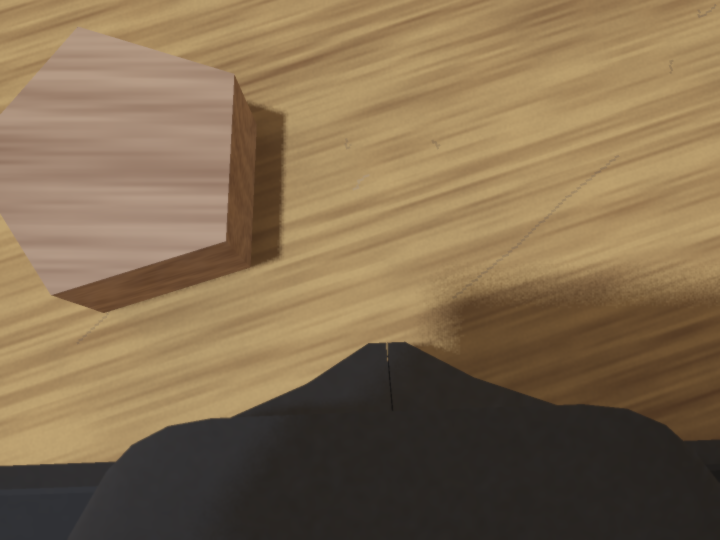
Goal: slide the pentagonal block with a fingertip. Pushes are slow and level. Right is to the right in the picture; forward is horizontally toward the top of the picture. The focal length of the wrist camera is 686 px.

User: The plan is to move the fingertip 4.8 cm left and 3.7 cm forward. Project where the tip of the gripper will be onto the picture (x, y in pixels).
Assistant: [154, 185]

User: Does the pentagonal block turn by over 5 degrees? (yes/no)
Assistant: no
